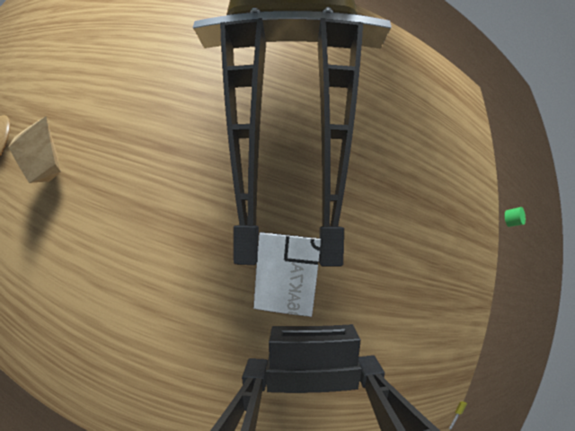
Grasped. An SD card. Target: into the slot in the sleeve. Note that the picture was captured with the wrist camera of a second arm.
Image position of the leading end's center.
(282, 312)

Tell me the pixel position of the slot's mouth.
(314, 333)

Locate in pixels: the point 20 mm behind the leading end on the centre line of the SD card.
(287, 266)

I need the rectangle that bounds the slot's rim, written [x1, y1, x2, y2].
[282, 329, 345, 335]

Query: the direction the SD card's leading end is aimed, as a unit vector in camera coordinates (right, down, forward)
[-0.09, 1.00, 0.00]

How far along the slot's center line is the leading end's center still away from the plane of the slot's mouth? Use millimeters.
8.2 mm

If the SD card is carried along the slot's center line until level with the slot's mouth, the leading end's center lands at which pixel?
(282, 329)

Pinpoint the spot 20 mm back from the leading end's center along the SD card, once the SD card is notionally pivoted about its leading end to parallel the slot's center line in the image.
(282, 266)

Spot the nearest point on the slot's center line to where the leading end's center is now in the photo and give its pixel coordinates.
(314, 315)

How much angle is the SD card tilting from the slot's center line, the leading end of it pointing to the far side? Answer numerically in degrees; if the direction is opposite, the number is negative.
-1

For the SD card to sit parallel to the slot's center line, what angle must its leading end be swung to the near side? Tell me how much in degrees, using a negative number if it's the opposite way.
-1

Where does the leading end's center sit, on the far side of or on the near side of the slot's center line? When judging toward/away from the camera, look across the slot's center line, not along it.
Far side

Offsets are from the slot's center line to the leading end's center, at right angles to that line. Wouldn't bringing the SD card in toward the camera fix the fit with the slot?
Yes

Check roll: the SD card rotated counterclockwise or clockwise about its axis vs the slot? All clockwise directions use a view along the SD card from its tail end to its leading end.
Clockwise

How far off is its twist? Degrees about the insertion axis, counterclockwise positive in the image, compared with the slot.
-6

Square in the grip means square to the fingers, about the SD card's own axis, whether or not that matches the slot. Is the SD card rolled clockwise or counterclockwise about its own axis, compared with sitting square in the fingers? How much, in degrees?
6° clockwise

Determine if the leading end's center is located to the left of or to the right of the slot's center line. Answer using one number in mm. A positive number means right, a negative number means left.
-13.0

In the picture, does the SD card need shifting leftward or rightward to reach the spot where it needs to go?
It needs shifting rightward.
